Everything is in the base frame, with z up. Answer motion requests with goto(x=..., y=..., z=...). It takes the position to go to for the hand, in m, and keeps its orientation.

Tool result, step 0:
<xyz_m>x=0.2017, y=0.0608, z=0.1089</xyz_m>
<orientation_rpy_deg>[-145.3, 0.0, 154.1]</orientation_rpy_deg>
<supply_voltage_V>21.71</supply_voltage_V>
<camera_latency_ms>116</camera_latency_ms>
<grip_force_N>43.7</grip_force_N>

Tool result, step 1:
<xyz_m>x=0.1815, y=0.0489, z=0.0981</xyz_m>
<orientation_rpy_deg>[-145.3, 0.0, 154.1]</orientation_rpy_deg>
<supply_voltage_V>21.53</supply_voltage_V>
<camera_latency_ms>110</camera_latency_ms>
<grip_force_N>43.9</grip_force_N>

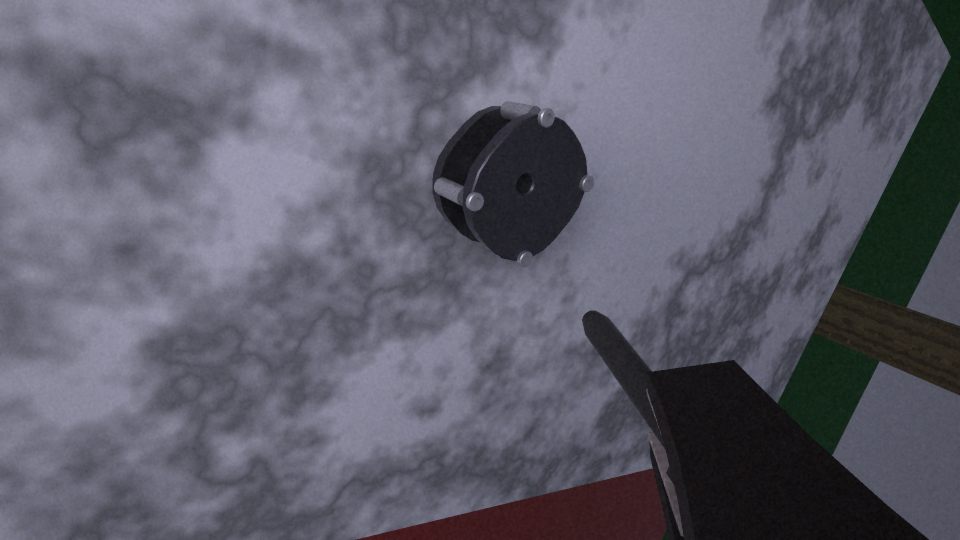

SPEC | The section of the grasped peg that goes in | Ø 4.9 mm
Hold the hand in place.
goto(x=0.1815, y=0.0489, z=0.0981)
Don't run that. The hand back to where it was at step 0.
goto(x=0.2017, y=0.0608, z=0.1089)
